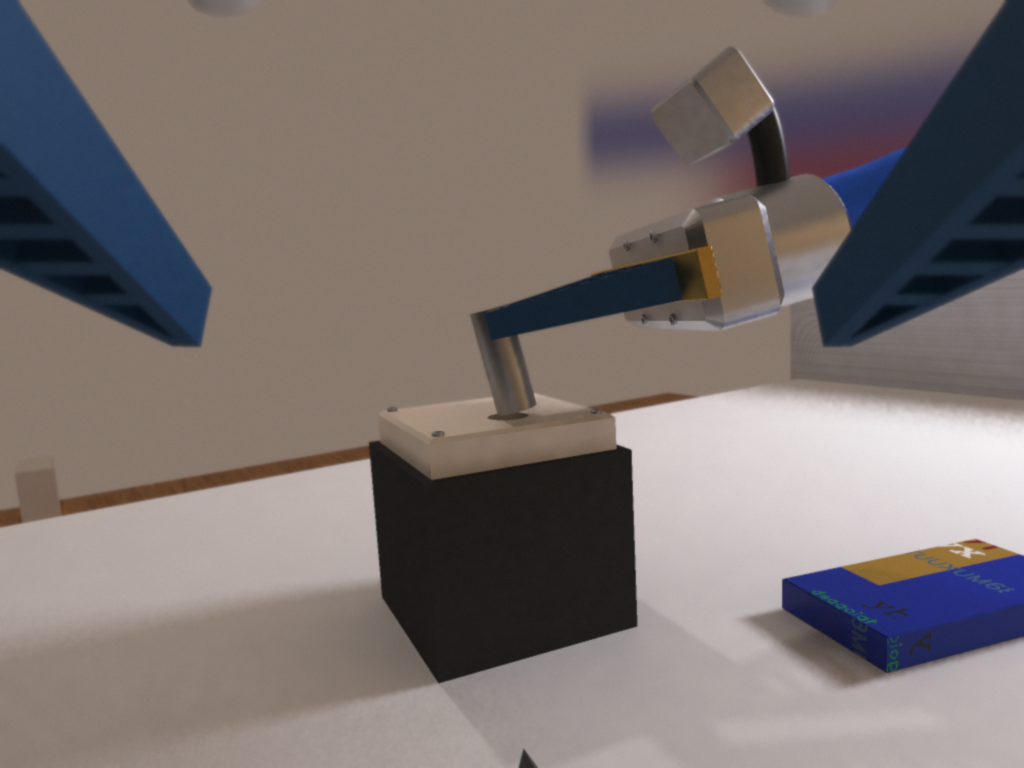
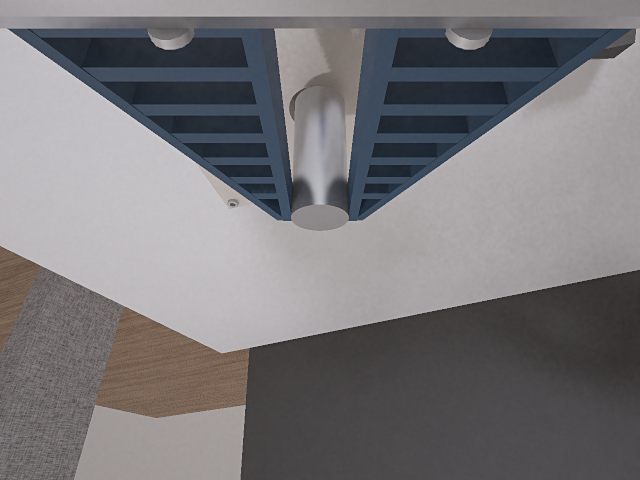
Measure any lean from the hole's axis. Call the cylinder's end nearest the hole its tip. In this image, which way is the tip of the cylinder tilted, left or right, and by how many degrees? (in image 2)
Right, 2.8 degrees

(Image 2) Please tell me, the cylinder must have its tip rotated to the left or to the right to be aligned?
To the left.

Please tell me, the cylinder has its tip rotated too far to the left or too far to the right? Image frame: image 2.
Too far to the right.

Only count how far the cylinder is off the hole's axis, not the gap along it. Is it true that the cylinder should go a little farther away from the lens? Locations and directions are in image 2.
Yes

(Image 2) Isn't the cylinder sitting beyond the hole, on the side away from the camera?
No

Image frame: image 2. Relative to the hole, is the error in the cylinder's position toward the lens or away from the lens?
Toward the lens

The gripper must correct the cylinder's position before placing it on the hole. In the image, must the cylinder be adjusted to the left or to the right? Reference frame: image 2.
To the left

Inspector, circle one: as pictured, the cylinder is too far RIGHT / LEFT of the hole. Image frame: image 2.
Right

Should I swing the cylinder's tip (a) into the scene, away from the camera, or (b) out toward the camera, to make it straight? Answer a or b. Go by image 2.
a
